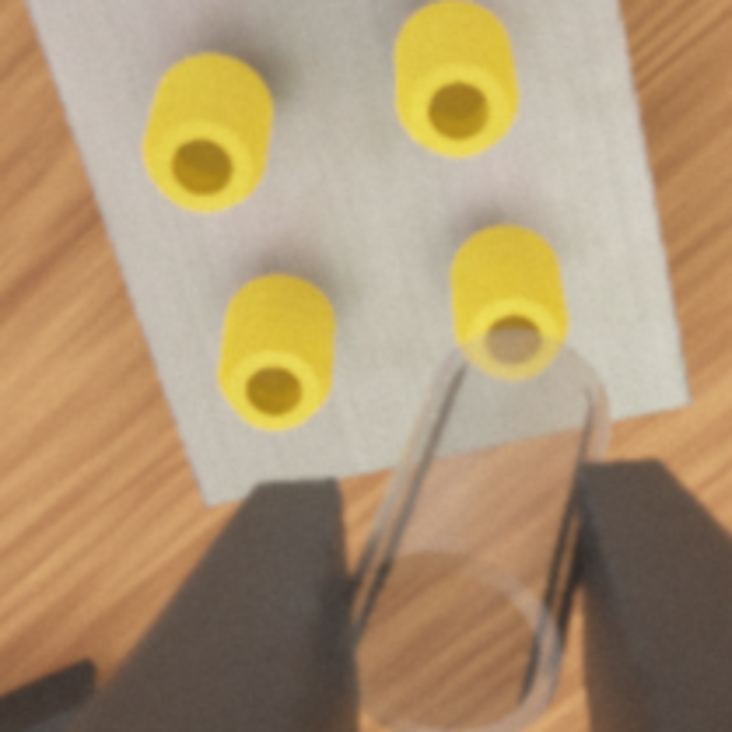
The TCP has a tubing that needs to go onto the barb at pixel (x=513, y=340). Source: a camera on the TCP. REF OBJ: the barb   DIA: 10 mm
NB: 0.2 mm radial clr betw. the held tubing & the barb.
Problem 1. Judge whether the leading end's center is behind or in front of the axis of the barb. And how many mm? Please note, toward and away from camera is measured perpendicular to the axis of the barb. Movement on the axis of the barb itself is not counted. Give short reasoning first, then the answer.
Leading end at (519, 413), barb at (513, 340)
Gap along the axis ≈ 31.0 mm
Pushed straight on, it lands at (496, 227)
Its miss has a component of 114.1 px toward the viewer
Scale that way ≈ 10.76 px/mm
Offset = 114.1 / 10.76 = 10.6 mm
Answer: In front, 10.6 mm

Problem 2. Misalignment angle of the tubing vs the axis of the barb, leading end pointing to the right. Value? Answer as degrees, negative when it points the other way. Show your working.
Leading end at (519, 413)
30 mm back along its center line: (447, 647)
If it were straight, that would be at (551, 679)
The difference has a component of 98.6 px to the left
At about 17.95 px/mm, that's 98.6 / 17.95 = 5.5 mm
Its back end leans asin(5.5 / 30) = 11° that way, so its leading end points to the right
Answer: 11

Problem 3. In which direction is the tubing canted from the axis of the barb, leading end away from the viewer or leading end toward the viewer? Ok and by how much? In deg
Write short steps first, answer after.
Leading end at (519, 413)
30 mm back along its center line: (447, 647)
If it were straight, that would be at (551, 679)
The difference has a component of 38.0 px toward the viewer
At about 14.34 px/mm, that's 38.0 / 14.34 = 2.6 mm
Its back end leans asin(2.6 / 30) = 5° that way, so its leading end points away from the viewer
Answer: Away, 5°

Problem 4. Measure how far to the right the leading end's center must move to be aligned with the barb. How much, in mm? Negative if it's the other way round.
0.3

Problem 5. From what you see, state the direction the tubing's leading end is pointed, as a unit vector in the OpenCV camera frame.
[0.12, -0.47, 0.87]

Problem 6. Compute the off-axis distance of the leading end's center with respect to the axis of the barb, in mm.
10.6 mm
